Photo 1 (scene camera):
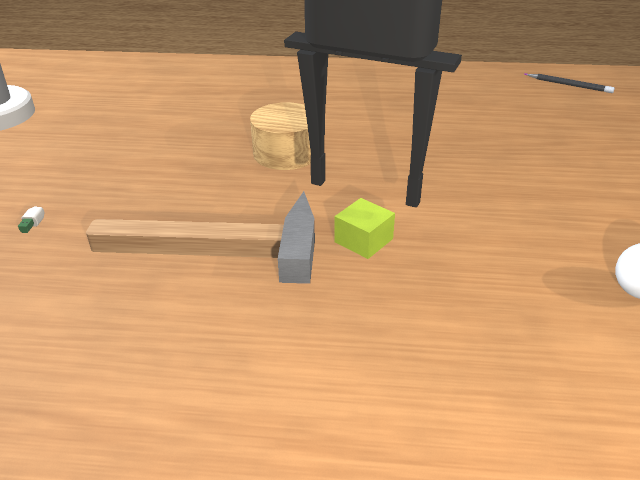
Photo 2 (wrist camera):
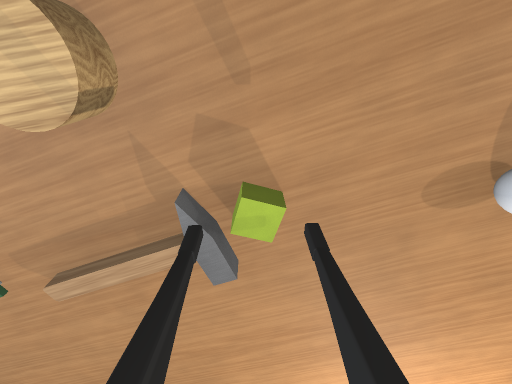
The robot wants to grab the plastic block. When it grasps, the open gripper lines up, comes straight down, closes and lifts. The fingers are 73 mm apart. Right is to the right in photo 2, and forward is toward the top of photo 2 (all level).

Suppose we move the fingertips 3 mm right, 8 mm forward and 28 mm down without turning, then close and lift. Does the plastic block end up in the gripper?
Yes

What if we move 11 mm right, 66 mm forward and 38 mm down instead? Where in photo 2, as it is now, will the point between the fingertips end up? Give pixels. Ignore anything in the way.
(268, 124)
